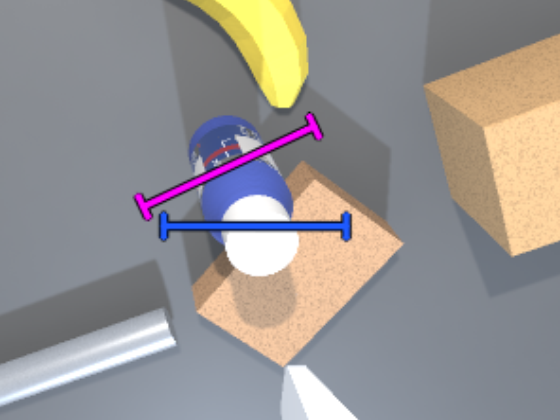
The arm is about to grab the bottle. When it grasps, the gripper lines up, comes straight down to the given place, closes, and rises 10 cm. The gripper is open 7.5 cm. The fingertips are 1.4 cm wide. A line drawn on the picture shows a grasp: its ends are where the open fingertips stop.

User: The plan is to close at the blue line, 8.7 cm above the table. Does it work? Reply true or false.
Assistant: true
